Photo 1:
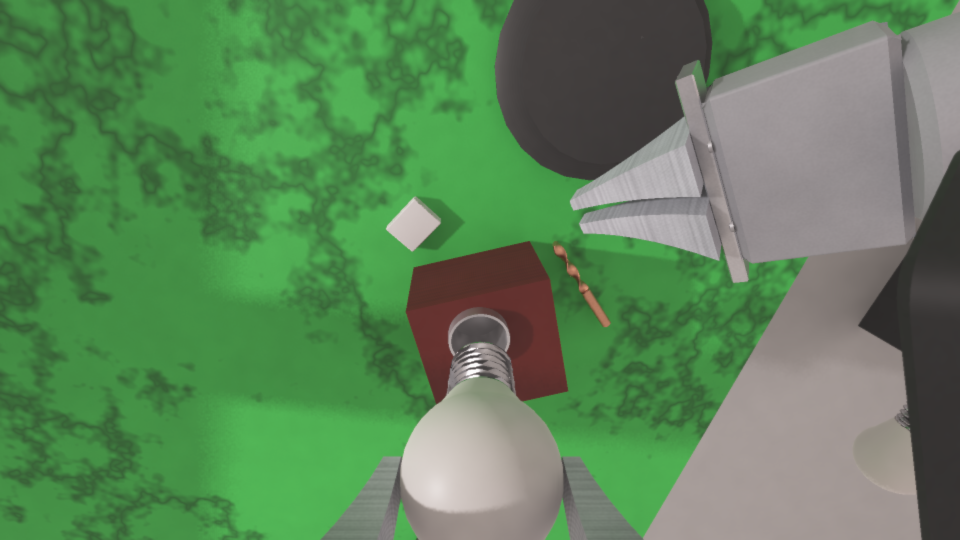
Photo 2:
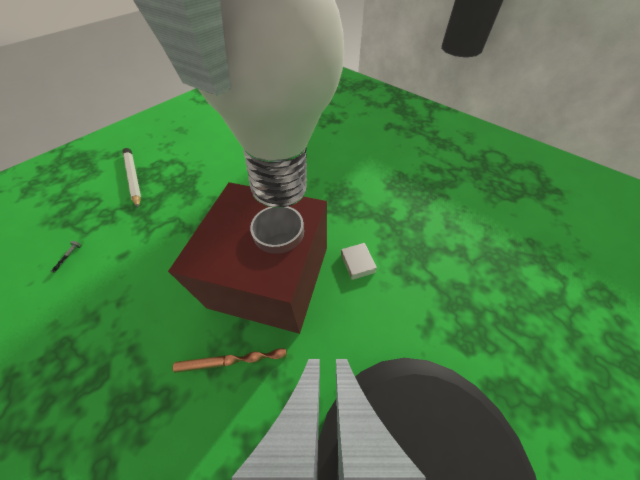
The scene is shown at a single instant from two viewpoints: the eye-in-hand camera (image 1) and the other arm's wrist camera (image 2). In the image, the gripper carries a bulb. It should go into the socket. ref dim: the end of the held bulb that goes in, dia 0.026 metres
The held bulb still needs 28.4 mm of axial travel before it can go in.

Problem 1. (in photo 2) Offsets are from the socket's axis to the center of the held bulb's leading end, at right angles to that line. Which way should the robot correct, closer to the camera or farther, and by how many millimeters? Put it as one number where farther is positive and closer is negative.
+2.9 mm
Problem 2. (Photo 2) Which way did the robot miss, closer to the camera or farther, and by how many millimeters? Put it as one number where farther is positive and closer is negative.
-2.9 mm
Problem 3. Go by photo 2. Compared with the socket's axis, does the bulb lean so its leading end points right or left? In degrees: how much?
left, 5°
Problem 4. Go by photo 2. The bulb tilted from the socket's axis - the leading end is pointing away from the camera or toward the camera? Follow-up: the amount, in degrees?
toward, 1°
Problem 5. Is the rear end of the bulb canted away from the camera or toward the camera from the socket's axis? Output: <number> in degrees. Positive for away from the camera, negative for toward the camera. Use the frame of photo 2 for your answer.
+1
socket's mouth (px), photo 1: [479, 341]
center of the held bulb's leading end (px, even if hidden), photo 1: [481, 367]
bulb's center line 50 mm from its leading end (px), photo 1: [481, 459]
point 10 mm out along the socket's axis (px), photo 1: [481, 353]
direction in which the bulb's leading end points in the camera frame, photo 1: [0.00, -0.35, 0.94]
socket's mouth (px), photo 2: [277, 224]
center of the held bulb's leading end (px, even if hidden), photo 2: [279, 189]
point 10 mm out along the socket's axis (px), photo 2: [274, 213]
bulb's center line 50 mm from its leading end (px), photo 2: [268, 71]
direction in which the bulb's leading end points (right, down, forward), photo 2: [-0.08, 0.60, 0.80]
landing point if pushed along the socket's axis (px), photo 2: [286, 226]
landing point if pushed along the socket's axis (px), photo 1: [476, 331]
